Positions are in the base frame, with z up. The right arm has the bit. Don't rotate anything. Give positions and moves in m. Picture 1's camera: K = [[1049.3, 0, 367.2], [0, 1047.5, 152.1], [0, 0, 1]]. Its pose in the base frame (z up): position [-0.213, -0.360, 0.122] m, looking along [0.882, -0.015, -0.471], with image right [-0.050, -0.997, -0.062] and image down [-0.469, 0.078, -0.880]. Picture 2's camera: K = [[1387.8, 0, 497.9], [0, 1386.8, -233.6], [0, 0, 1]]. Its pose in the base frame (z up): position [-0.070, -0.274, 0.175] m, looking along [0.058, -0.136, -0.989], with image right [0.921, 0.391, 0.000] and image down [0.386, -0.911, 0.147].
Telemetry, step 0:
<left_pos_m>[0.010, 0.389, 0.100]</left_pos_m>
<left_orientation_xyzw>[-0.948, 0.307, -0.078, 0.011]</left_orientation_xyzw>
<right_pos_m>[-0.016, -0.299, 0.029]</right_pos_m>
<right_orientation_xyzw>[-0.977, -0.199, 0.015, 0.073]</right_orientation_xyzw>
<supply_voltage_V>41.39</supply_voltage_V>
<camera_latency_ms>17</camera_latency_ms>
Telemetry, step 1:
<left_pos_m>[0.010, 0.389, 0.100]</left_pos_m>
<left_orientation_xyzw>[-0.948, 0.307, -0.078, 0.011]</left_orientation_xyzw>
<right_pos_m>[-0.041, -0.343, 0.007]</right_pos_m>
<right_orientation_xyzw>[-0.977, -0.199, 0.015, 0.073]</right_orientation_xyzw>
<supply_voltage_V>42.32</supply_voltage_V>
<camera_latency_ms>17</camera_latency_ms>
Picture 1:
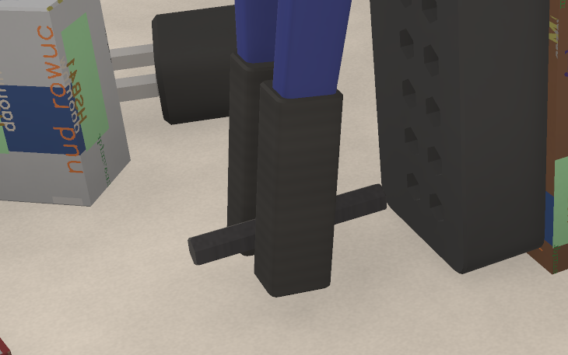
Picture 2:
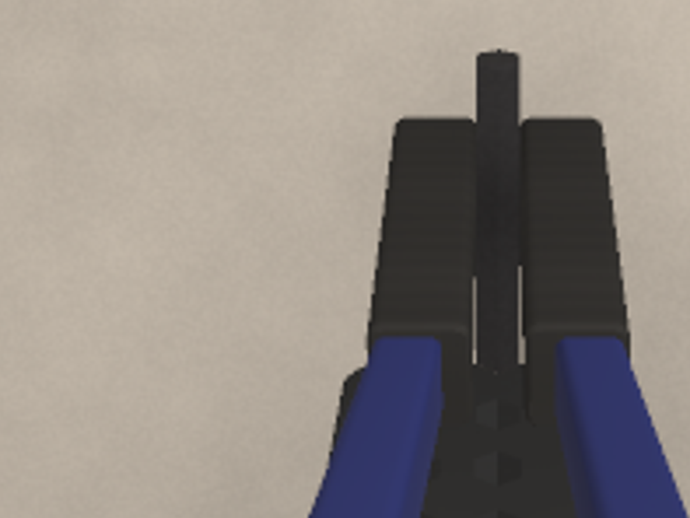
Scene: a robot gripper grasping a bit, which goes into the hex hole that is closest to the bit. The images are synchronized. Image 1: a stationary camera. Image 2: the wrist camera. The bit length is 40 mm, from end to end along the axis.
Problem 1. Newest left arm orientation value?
[-0.948, 0.307, -0.078, 0.011]

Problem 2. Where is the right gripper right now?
[-0.041, -0.343, 0.007]

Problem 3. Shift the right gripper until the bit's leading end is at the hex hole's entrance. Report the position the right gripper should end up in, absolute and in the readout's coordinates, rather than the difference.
[-0.038, -0.350, 0.007]
